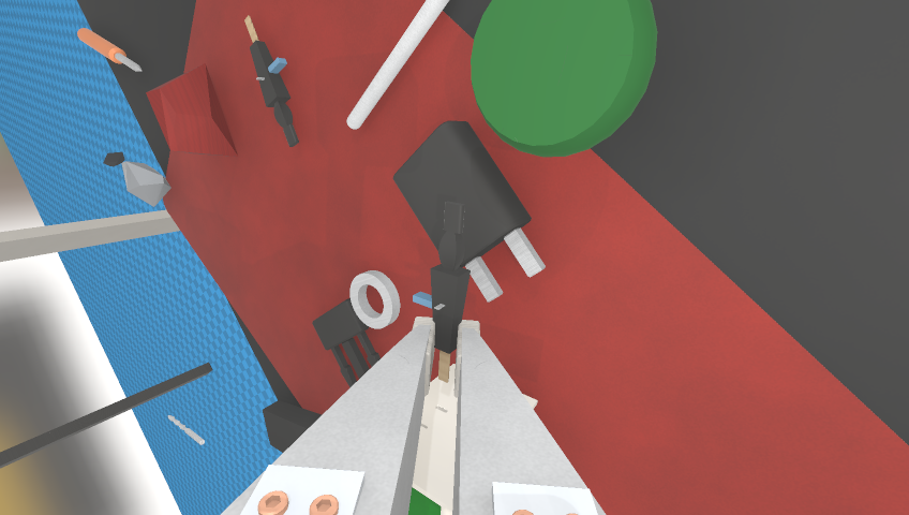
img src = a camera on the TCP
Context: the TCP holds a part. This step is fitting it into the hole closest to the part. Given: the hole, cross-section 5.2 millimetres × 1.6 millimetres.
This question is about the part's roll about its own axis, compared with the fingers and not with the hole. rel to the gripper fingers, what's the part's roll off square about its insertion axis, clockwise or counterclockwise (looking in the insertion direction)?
clockwise
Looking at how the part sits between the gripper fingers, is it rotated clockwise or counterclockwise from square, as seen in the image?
Clockwise
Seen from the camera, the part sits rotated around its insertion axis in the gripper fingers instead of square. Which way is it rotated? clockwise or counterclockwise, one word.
clockwise
